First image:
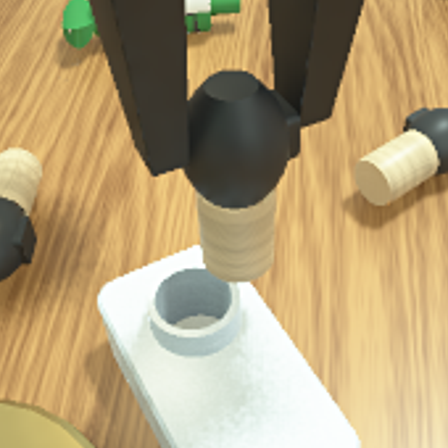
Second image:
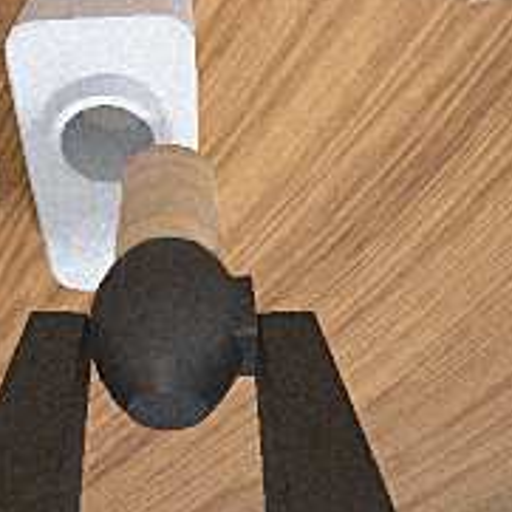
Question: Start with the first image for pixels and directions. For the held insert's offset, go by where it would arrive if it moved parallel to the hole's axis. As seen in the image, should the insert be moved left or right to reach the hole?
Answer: Left
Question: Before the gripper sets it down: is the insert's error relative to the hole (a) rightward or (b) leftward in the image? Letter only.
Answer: a
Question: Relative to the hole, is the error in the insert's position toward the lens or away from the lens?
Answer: Away from the lens
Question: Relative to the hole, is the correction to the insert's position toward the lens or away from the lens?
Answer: Toward the lens
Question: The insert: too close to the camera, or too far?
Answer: Too far
